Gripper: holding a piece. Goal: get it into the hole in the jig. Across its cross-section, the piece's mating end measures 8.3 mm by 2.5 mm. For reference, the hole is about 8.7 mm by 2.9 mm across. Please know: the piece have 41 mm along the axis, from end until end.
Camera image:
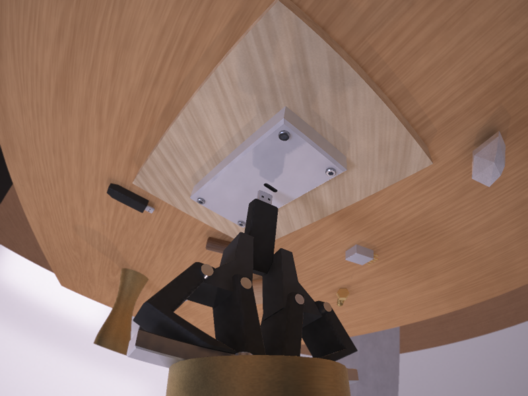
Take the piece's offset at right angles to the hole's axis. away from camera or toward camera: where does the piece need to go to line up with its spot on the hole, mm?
away from camera, 1.6 mm

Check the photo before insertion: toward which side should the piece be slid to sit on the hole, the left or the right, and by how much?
The right, 2.2 mm

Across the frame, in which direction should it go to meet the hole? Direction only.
right

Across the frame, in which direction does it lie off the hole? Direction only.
left

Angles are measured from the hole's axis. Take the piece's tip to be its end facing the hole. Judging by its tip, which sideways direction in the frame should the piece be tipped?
Right

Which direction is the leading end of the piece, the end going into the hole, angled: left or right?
left

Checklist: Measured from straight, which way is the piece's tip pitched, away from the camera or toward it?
The tip is pitched 4° toward the camera.

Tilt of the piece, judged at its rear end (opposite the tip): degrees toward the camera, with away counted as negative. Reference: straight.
-4°
